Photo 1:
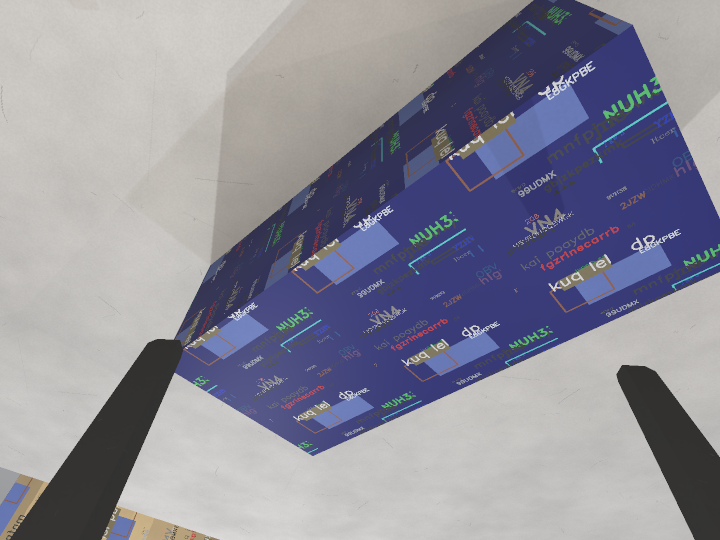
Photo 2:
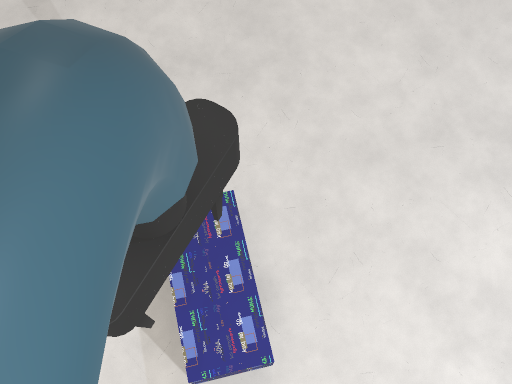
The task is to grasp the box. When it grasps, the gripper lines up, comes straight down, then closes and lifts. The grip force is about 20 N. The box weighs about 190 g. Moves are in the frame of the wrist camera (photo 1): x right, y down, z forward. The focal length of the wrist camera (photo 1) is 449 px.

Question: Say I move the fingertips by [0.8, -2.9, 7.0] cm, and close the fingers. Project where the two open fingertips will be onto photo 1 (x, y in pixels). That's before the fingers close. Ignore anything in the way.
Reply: [273, 240] and [536, 254]

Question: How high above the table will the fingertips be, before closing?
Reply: 1.9 cm

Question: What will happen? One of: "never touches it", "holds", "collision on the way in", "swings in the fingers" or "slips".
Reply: collision on the way in

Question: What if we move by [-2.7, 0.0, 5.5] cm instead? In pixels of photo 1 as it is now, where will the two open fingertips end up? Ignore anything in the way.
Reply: [166, 319] and [454, 335]

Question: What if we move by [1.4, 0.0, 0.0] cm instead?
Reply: [241, 345] and [679, 369]

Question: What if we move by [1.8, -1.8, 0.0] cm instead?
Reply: [259, 268] and [696, 292]

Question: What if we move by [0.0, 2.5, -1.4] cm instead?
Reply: [154, 477] and [658, 506]

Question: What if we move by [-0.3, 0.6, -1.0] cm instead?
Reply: [149, 382] and [633, 410]

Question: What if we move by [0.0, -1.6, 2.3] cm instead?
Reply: [213, 276] and [572, 296]

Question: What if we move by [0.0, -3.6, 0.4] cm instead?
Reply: [187, 197] and [610, 220]

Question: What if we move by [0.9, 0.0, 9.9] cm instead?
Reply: [287, 308] and [513, 321]
